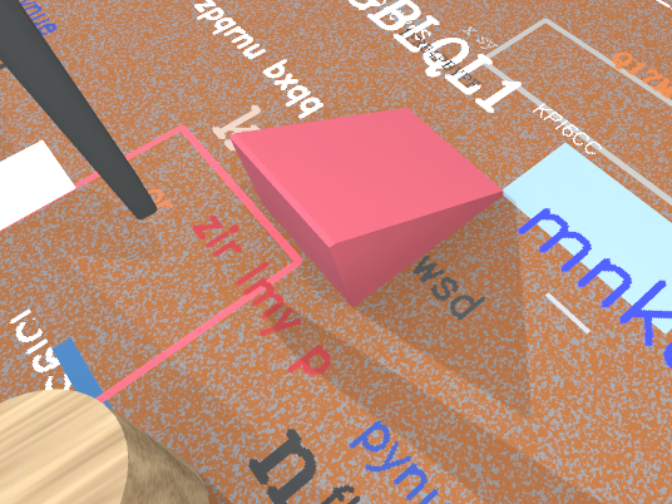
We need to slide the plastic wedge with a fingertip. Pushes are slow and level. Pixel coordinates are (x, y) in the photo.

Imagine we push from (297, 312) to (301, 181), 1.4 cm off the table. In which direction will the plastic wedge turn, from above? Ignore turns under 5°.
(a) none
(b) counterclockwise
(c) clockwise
c
